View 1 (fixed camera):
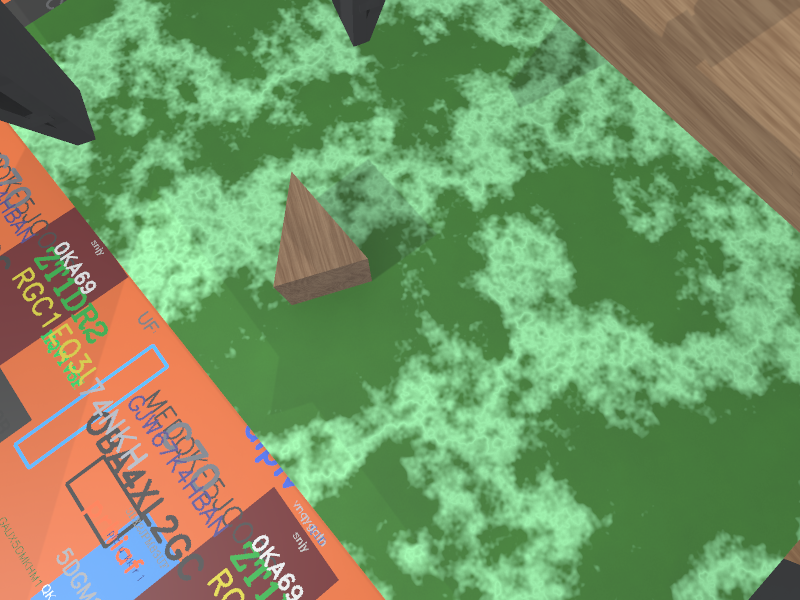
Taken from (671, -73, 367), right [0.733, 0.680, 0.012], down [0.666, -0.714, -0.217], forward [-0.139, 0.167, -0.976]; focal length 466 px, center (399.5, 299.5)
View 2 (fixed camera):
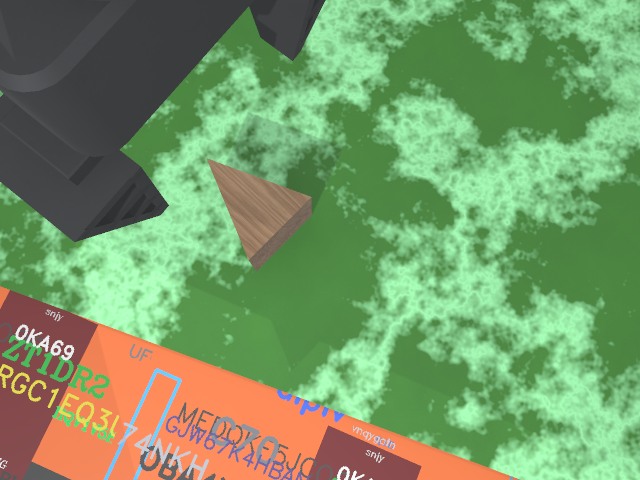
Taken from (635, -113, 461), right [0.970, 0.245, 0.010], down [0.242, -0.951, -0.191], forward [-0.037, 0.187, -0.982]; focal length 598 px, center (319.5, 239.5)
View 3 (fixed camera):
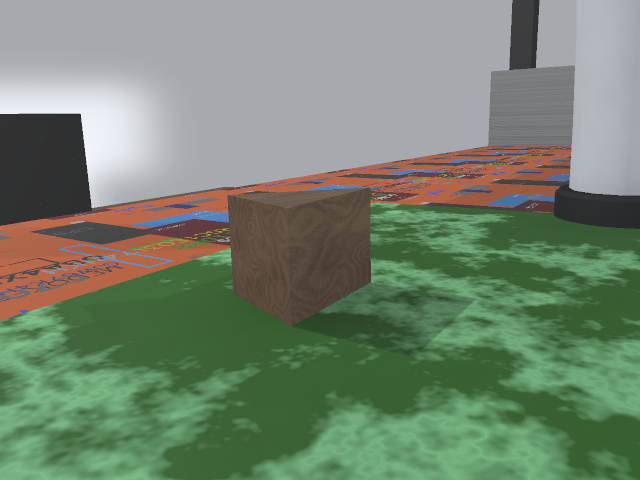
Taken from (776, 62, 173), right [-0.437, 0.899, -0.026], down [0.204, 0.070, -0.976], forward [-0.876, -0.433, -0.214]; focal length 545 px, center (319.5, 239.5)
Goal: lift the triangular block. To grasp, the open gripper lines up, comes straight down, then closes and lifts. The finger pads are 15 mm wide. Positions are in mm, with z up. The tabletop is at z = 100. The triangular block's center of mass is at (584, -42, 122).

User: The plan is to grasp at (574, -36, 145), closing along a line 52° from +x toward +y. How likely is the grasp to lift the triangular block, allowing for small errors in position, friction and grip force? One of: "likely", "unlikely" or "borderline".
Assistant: borderline
